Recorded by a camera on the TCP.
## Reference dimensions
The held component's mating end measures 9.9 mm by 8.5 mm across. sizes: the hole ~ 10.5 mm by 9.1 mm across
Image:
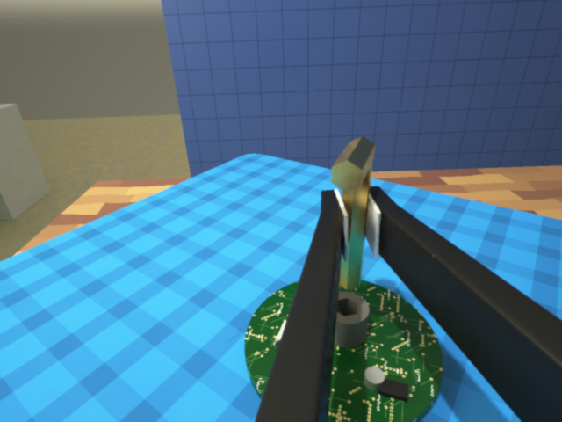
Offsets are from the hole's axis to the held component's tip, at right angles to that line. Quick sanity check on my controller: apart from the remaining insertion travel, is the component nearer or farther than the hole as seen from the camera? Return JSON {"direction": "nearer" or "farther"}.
{"direction": "farther"}
